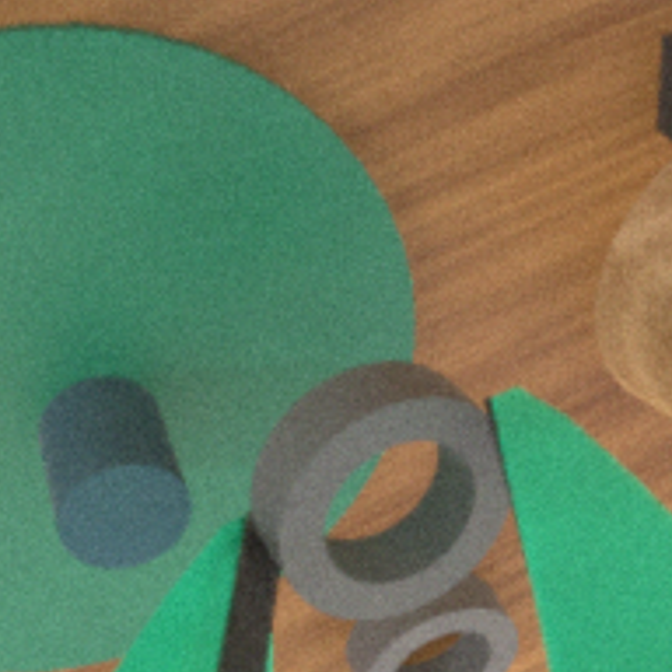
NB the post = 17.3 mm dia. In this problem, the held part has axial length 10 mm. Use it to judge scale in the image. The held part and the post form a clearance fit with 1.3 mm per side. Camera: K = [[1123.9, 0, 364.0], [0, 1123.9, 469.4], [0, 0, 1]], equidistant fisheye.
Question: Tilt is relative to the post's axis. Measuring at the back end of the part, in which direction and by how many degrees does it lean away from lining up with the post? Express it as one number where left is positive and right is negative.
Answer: -6.1°
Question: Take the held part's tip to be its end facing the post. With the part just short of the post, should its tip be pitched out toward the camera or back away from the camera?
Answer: Out toward the camera
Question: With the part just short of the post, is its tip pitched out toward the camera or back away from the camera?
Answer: Back away from the camera
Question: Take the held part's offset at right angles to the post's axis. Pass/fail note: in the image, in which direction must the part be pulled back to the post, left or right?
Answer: Left
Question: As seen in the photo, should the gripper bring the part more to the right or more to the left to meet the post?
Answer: It should bring it more to the left.
